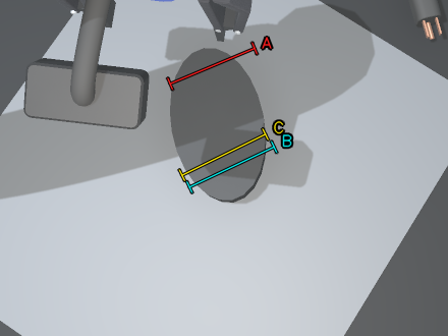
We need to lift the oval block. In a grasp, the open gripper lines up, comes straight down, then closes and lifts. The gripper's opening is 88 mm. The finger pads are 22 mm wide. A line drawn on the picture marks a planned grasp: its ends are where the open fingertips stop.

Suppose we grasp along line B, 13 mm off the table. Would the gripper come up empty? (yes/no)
no
